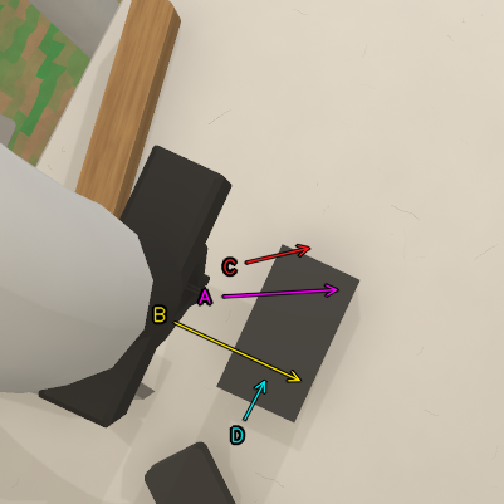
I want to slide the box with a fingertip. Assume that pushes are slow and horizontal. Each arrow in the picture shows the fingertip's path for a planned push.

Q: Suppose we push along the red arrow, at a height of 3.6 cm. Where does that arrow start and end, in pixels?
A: From (246, 262) to (308, 248)

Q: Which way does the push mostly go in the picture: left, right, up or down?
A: right

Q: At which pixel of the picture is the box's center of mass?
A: (290, 329)

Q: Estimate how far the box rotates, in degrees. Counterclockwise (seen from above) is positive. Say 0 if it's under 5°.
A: -24
